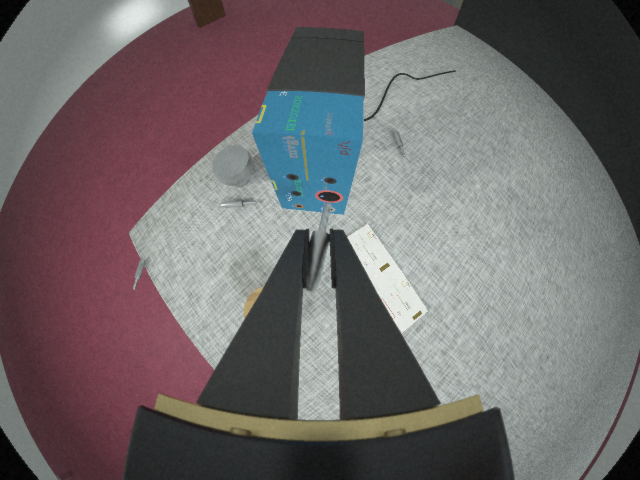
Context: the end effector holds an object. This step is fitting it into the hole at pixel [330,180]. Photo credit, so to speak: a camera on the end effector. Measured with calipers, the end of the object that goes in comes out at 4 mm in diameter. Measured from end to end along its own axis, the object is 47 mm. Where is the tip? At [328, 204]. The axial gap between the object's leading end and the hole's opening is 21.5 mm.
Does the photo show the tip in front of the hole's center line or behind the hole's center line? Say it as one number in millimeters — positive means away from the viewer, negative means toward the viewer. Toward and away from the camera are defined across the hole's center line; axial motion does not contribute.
-12
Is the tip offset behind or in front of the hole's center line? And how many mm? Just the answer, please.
12 mm in front
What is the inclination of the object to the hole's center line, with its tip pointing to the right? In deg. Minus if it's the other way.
5
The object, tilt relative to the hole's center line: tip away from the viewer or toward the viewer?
away
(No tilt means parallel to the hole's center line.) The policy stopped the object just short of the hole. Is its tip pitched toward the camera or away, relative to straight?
Its tip is pitched away from the camera.
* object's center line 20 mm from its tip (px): [320, 238]
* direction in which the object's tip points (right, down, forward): [0.21, -0.90, 0.38]
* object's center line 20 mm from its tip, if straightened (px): [323, 240]
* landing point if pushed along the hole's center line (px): [331, 170]
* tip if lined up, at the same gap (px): [326, 212]
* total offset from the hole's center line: 12 mm
